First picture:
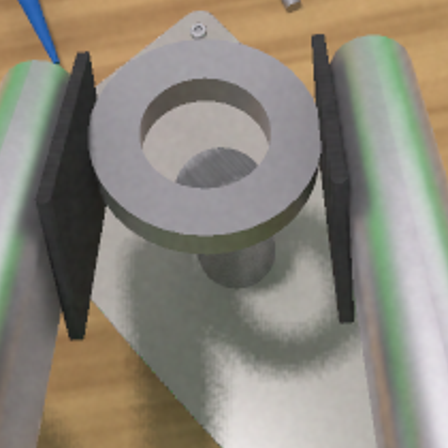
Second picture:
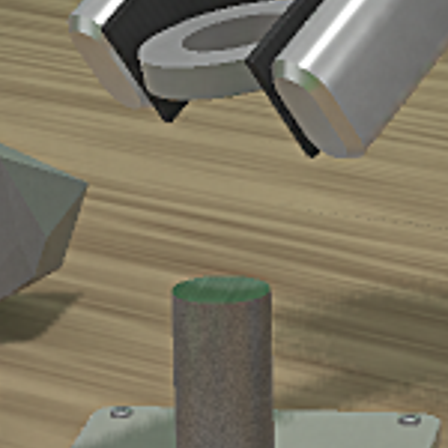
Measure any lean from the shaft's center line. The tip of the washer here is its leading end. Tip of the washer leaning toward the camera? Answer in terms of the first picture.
Yes
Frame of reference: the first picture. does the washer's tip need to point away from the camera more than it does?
yes
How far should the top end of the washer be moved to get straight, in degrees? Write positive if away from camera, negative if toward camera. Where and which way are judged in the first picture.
-9°
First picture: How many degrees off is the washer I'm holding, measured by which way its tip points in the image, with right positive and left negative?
-7°
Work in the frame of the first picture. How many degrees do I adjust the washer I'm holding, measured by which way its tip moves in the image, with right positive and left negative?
7°
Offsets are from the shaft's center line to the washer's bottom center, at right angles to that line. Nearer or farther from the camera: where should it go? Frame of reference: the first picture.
farther
